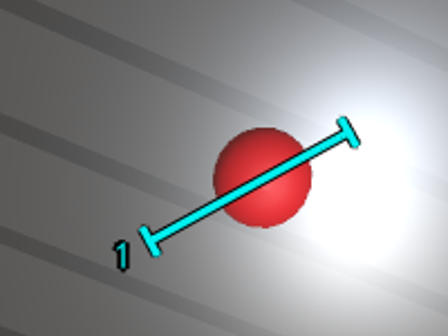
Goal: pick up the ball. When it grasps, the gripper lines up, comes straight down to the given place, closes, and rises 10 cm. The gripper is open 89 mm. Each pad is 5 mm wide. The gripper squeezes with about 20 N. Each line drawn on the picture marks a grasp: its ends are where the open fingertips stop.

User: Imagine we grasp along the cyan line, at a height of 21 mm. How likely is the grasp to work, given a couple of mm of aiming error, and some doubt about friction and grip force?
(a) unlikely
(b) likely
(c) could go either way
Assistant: b
